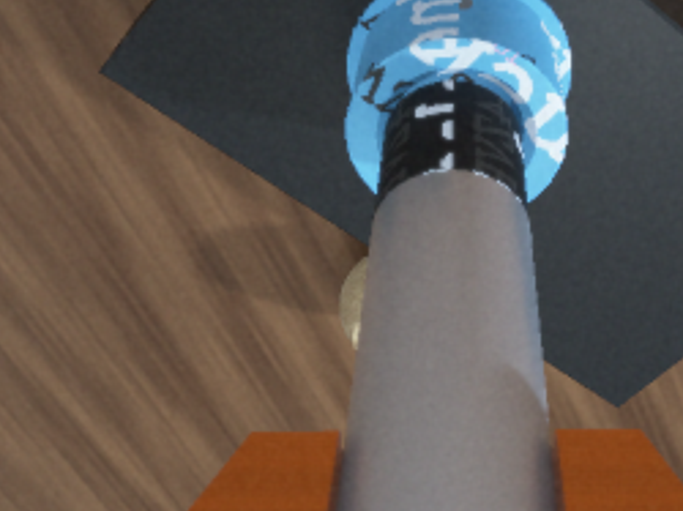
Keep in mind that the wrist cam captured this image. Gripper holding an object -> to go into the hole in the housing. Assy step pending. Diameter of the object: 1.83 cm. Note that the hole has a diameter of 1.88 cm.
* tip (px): (452, 137)
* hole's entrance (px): (456, 137)
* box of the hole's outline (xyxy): [388, 79, 524, 192]
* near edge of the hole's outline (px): (459, 79)
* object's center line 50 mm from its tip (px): (447, 453)
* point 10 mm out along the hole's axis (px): (454, 180)
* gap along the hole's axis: 4 mm
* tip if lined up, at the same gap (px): (456, 152)
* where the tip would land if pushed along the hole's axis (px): (453, 123)

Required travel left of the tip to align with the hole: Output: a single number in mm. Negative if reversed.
-1

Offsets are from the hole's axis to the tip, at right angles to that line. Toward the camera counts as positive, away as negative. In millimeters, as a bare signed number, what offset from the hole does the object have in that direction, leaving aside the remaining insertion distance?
2

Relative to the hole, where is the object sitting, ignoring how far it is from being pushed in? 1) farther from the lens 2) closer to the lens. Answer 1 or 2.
2
